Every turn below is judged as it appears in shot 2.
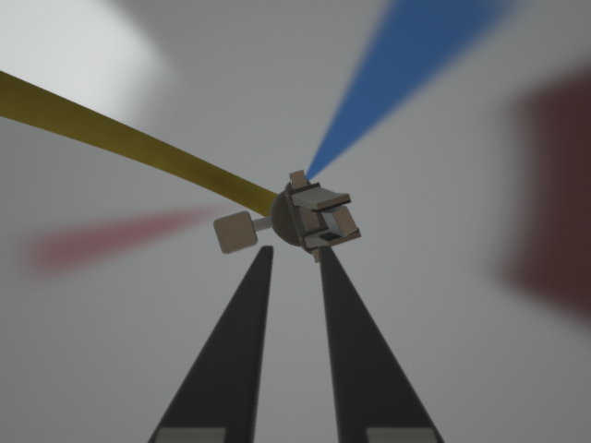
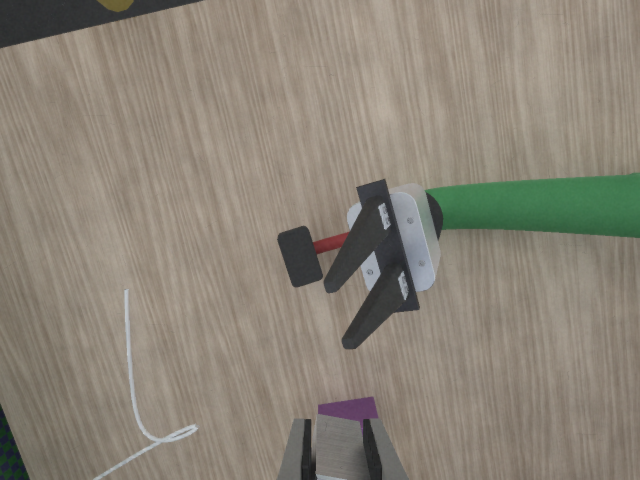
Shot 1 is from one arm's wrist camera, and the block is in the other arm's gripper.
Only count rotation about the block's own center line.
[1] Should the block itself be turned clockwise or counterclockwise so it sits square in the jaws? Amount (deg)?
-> Counterclockwise, 10 degrees
